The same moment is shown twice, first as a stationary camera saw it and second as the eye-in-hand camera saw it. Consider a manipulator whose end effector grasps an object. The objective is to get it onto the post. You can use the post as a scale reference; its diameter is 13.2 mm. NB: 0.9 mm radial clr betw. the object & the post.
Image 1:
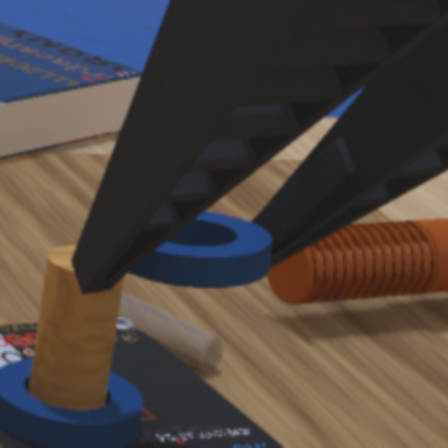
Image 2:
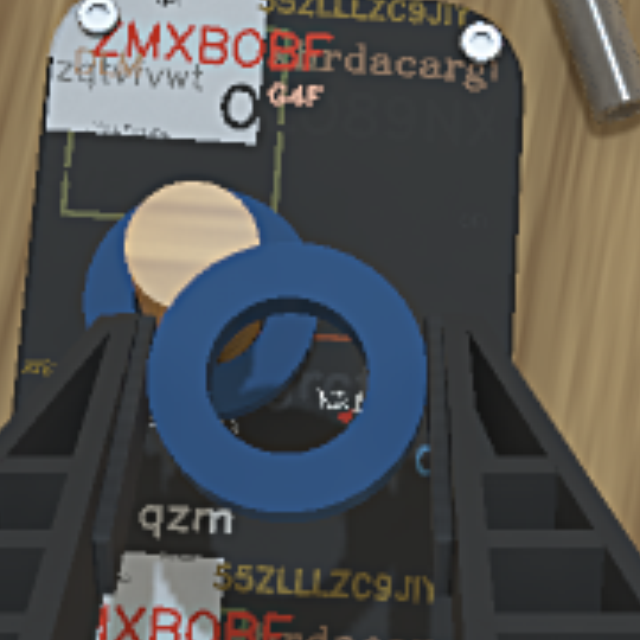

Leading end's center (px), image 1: (189, 263)
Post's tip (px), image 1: (86, 260)
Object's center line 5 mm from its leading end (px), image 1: (191, 233)
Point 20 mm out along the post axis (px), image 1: (103, 146)
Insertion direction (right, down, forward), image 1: [-0.13, 0.98, 0.18]
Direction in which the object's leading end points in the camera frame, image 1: [-0.04, 0.99, 0.13]
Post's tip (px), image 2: (192, 245)
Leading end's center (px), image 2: (290, 389)
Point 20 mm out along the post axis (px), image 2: (181, 188)
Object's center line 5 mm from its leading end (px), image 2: (287, 375)
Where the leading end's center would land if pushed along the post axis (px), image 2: (289, 398)
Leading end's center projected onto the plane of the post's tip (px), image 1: (185, 292)
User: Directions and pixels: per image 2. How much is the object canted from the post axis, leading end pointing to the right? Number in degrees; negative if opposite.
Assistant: 3
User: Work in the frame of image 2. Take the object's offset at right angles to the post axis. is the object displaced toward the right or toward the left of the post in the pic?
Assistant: toward the right
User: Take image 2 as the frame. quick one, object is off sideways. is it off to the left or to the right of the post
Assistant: to the right
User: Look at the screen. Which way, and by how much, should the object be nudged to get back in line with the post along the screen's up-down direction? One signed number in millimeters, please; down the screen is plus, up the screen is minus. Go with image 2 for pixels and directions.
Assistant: -15.2 mm
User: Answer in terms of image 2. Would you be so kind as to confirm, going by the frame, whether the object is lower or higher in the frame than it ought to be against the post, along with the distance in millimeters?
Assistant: Lower, 15.2 mm
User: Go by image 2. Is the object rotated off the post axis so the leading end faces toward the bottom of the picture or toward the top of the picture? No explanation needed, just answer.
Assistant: Down
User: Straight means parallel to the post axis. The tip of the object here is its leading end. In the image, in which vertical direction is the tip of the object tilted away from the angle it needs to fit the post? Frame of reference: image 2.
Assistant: Down
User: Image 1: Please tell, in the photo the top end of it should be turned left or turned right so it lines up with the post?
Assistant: right
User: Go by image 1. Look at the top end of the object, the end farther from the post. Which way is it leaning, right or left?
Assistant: Left
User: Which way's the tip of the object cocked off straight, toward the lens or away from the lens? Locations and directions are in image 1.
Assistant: Toward
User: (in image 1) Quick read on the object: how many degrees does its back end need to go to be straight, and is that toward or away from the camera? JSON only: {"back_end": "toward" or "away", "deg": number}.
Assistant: {"back_end": "toward", "deg": 2}
